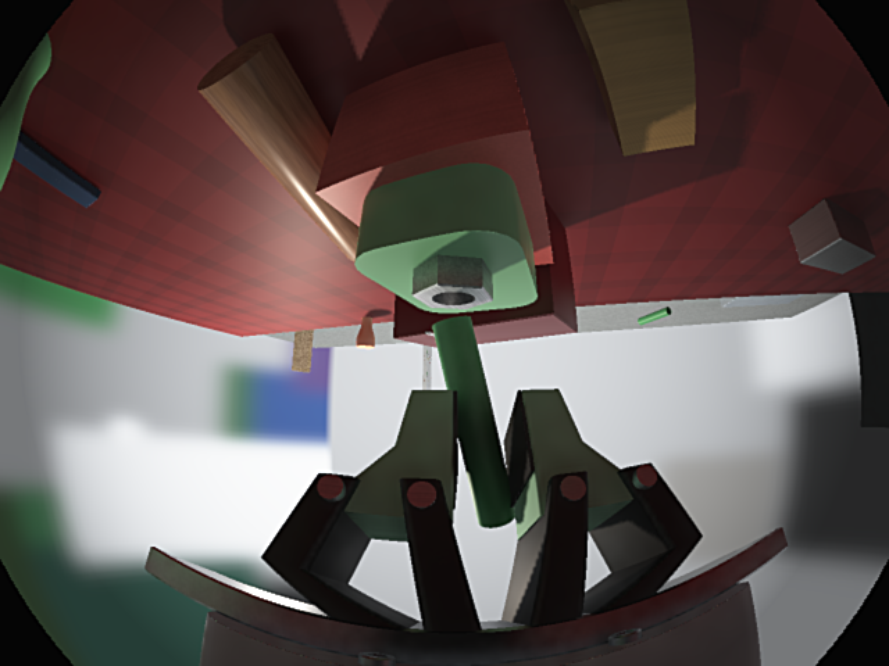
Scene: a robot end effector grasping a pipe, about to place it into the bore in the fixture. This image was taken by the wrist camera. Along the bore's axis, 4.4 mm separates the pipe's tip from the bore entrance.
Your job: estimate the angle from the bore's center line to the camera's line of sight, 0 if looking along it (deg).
71.8

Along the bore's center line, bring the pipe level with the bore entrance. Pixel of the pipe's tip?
(451, 304)

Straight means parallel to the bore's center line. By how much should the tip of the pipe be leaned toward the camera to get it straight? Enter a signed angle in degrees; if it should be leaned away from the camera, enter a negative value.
-1.8°

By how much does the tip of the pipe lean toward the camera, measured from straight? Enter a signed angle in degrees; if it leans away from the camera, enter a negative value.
1.8°

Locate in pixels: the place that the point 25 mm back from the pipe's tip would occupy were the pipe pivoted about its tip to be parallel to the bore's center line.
(450, 427)

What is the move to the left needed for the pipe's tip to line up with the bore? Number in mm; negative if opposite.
-0.4

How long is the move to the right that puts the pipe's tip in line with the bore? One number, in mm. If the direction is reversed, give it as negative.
0.4

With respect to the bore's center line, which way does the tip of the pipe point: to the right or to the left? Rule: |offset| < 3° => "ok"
Left

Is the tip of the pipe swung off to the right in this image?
No.

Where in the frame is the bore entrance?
(453, 299)

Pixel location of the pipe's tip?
(451, 322)

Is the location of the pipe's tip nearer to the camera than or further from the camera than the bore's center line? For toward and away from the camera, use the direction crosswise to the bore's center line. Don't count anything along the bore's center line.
Further

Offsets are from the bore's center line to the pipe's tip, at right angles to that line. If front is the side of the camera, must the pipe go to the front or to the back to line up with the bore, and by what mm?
To the front, 4.3 mm.

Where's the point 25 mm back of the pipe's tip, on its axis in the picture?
(475, 424)

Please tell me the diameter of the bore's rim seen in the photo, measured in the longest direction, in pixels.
44

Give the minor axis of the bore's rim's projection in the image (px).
14

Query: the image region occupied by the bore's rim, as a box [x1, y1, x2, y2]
[431, 291, 475, 305]

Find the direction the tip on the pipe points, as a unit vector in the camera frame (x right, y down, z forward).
[-0.22, -0.96, 0.18]
